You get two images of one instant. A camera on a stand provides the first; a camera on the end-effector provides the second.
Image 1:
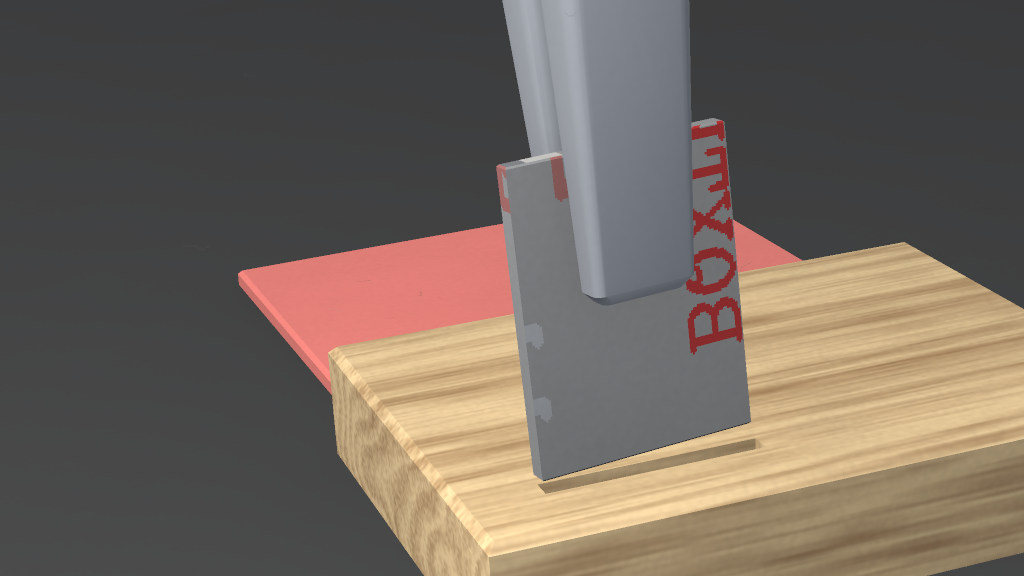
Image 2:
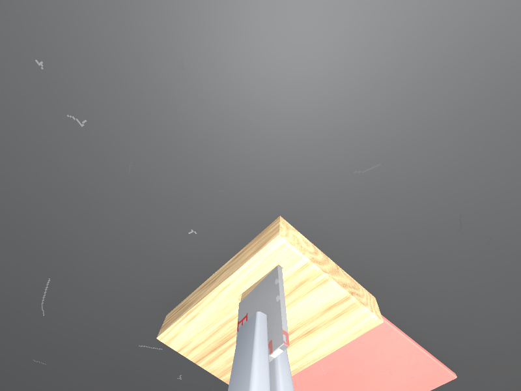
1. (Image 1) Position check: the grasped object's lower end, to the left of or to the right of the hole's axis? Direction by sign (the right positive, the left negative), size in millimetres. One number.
-1
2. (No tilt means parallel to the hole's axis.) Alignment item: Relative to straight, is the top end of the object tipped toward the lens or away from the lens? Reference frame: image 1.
The top end is tipped 4° away from the lens.
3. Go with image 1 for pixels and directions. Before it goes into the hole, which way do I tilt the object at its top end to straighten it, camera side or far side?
Camera side
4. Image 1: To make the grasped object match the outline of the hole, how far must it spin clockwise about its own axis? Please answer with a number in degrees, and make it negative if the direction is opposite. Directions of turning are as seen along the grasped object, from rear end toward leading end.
5
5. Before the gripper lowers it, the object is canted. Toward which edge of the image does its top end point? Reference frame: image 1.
Left
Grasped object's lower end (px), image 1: (644, 449)
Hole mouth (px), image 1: (652, 465)
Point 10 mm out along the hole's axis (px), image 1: (649, 374)
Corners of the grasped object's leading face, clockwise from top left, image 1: (533, 476), (740, 418), (751, 423), (542, 482)
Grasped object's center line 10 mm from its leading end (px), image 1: (634, 356)
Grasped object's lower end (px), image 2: (259, 285)
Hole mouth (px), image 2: (258, 283)
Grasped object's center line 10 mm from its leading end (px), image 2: (259, 306)
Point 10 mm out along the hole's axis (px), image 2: (256, 303)
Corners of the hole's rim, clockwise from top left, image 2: (235, 298), (278, 264), (283, 268), (240, 301)
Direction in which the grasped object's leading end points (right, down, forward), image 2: [0.00, -0.47, 0.88]
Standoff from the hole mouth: 2 mm
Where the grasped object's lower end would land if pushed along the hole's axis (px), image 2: (260, 282)
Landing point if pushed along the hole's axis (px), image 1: (645, 467)
